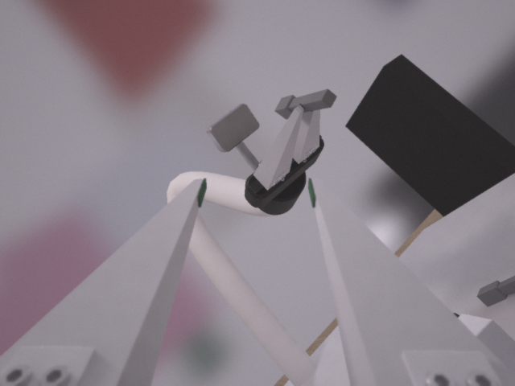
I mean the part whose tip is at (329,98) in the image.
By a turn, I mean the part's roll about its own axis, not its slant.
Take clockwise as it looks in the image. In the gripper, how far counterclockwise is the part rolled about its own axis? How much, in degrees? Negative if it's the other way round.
22
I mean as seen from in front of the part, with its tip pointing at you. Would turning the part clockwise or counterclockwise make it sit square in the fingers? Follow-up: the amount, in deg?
22° clockwise
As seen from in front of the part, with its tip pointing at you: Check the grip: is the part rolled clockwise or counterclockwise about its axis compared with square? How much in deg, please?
22° counterclockwise
